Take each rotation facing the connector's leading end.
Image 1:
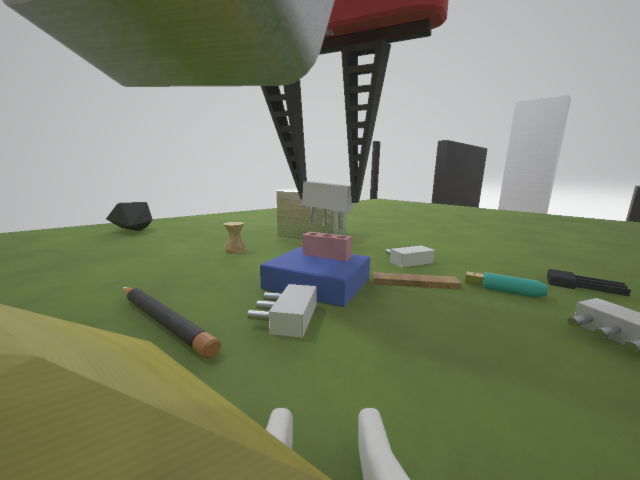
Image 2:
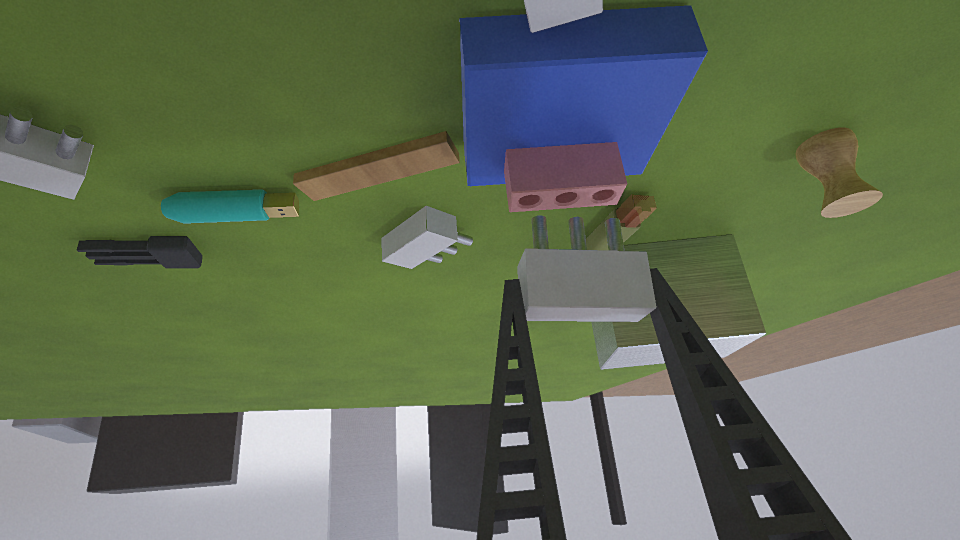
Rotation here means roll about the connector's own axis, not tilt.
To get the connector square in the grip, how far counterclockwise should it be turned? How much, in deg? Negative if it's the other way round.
-5

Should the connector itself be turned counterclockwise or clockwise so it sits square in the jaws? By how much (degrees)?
5° clockwise
